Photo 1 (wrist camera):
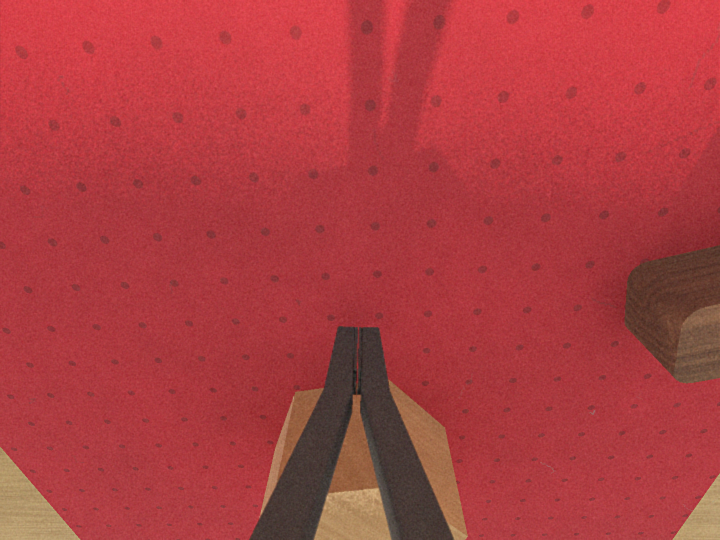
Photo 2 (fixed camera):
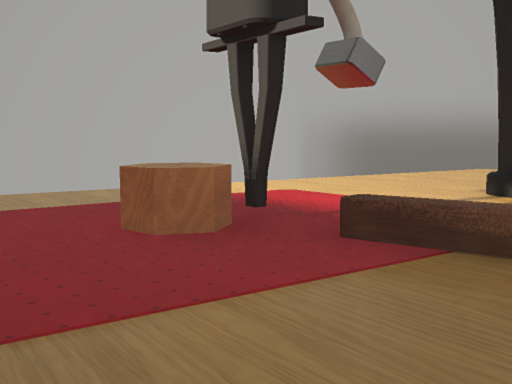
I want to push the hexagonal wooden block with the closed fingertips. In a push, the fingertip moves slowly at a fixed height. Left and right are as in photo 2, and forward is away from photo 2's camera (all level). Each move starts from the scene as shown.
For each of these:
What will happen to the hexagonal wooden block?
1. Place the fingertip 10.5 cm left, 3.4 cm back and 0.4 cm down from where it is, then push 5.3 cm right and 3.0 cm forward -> It slides, and turns clockwise by about 35° (seen from above).
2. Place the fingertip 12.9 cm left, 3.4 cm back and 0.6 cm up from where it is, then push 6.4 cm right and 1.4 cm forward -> It slides, and turns clockwise by about 15° (seen from above).
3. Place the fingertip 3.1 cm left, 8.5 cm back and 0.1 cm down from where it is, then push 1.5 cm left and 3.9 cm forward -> It slides along with almost no turn.
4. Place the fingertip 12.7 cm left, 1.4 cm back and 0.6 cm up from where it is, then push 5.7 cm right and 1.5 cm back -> It slides along with almost no turn.
